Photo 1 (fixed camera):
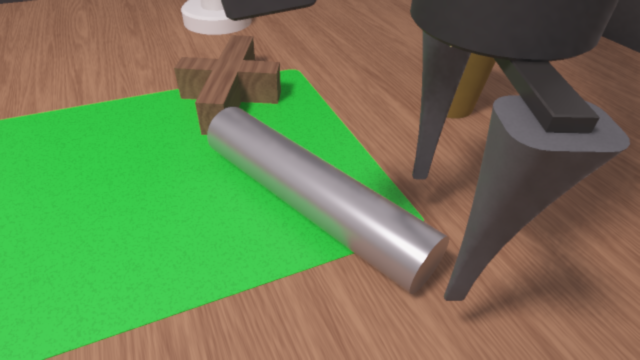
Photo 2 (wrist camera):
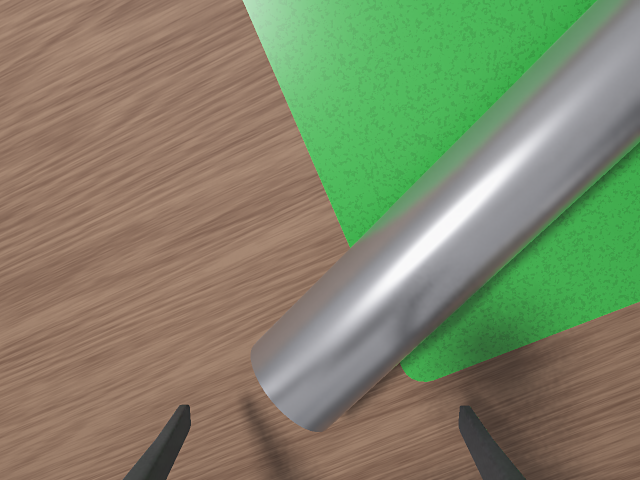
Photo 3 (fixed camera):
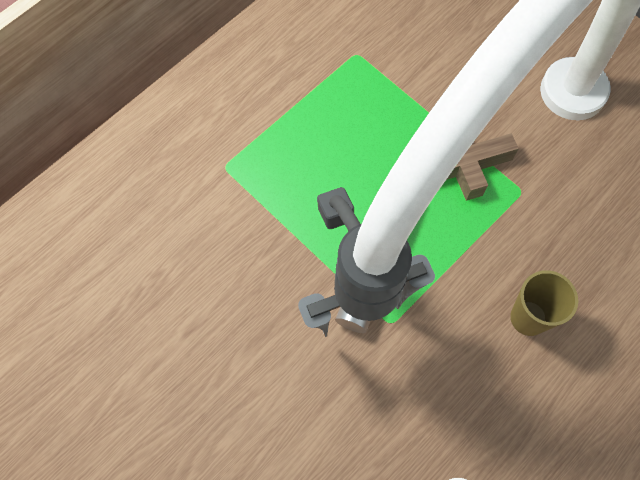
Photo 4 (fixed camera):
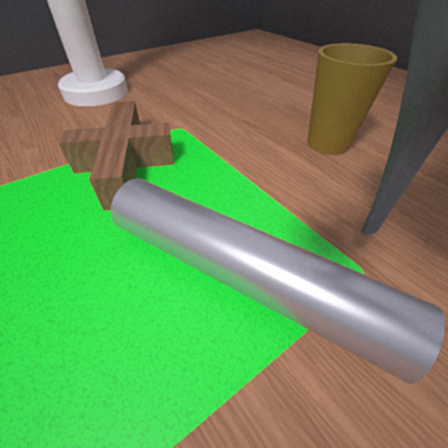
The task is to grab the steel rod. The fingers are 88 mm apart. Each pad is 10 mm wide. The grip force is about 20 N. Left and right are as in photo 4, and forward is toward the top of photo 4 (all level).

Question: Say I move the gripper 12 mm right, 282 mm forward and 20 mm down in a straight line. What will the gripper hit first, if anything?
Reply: The steel rod
